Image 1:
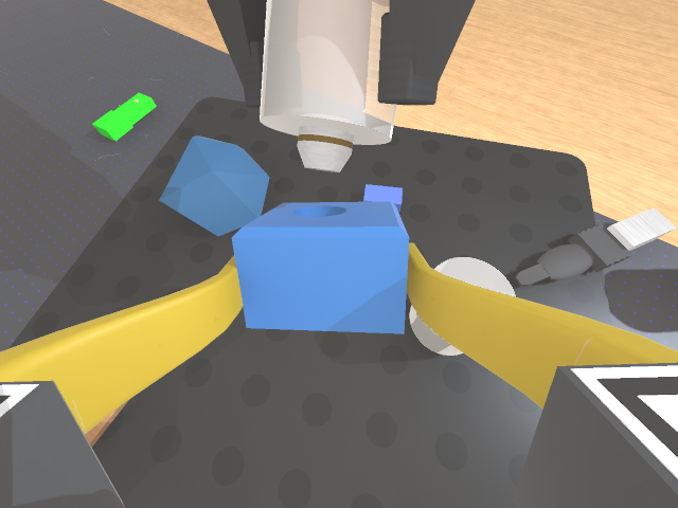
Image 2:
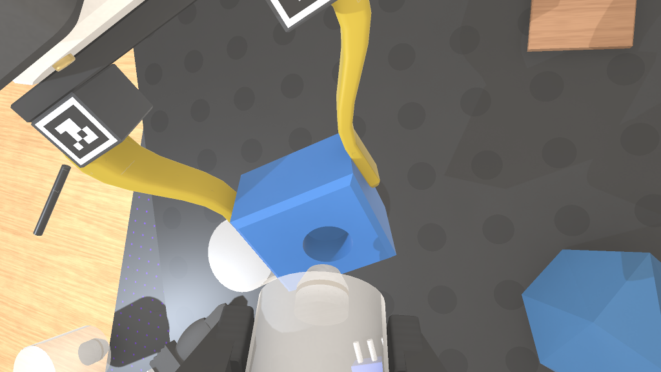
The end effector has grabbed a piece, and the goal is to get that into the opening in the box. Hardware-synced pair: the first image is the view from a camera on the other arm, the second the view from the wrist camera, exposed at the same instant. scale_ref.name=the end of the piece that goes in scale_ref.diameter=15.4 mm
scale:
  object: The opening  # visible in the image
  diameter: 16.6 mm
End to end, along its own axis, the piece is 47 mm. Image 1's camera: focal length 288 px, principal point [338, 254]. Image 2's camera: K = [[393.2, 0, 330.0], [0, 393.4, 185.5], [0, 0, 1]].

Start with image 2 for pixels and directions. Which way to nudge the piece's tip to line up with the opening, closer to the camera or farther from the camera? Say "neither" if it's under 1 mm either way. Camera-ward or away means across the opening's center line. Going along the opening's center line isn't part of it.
neither
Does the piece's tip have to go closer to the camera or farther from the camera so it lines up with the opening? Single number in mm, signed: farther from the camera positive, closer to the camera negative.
+0.2
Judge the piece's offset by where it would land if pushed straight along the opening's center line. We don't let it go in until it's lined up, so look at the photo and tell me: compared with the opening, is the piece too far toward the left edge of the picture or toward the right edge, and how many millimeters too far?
Toward the left edge, 1.7 mm
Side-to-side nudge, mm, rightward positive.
1.7 mm
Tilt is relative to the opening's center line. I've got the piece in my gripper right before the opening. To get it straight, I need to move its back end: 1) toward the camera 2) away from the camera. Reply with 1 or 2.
1
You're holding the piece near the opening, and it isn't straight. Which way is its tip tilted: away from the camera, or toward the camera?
toward
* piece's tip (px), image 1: [322, 170]
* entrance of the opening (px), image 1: [319, 211]
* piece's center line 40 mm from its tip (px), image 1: [340, 7]
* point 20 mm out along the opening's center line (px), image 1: [316, 140]
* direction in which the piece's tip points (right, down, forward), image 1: [-0.13, 0.96, 0.24]
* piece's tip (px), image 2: [323, 273]
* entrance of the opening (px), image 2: [327, 244]
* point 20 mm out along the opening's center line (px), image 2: [330, 294]
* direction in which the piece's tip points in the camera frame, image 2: [0.04, -0.73, 0.68]
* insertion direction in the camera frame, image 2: [-0.04, -0.60, 0.80]
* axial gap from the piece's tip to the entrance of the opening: 12.0 mm
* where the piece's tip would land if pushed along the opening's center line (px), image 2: [322, 244]
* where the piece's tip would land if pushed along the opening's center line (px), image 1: [324, 211]
